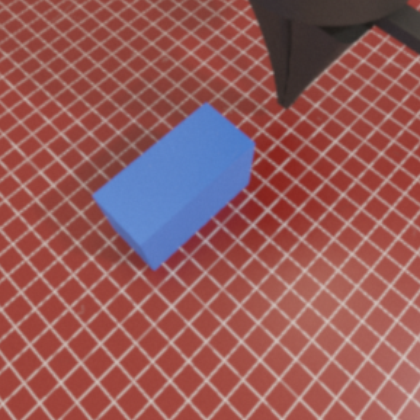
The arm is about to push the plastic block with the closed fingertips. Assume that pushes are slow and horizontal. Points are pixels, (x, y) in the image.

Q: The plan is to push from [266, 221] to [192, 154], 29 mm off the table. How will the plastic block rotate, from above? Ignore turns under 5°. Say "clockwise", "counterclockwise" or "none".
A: counterclockwise
